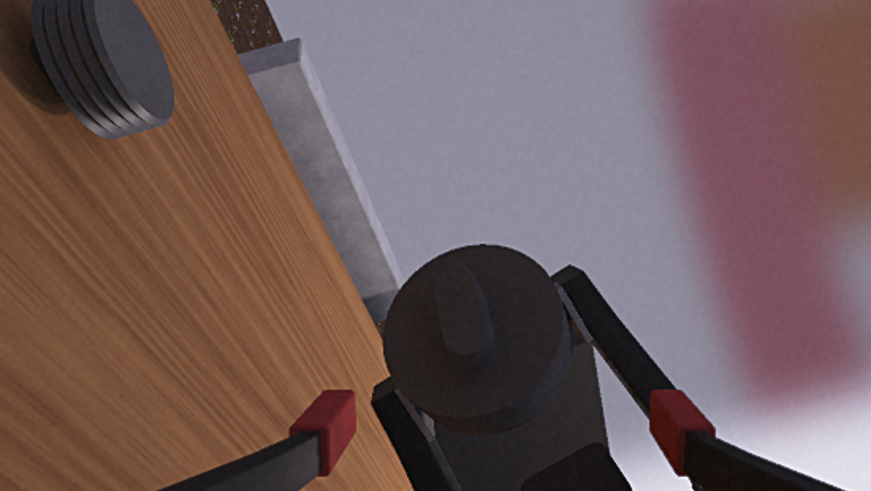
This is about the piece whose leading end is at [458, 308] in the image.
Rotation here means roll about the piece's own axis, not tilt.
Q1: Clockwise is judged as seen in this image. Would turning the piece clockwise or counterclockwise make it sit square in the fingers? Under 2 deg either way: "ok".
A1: counterclockwise
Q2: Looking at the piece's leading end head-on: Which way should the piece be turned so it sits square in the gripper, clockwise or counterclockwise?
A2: counterclockwise
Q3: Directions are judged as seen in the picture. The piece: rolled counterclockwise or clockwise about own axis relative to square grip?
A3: clockwise
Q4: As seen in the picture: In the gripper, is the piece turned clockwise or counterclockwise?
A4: clockwise
